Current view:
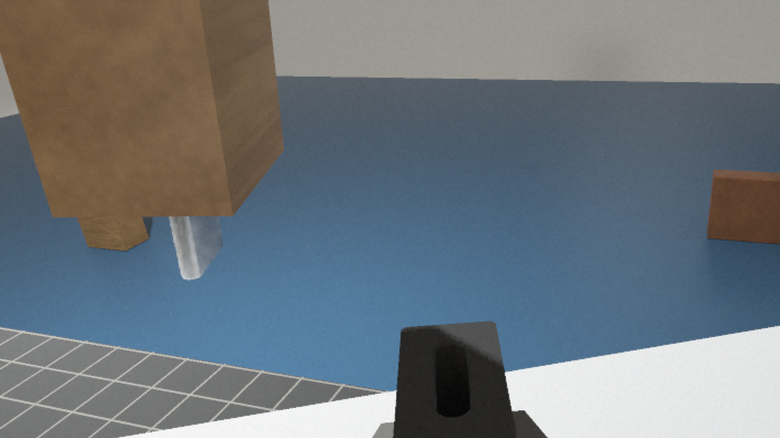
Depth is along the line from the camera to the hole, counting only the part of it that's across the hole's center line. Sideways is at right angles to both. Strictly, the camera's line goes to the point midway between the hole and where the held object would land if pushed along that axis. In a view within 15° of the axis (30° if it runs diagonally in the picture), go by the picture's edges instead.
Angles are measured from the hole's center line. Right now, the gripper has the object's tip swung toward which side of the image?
Left
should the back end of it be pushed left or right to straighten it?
left
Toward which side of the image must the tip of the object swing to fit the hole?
Right
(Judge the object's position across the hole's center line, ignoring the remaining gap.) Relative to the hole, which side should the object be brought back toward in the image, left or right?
Right
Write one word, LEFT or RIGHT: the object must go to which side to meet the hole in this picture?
RIGHT
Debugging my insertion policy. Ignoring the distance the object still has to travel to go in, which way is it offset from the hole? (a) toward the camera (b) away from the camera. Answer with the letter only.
b
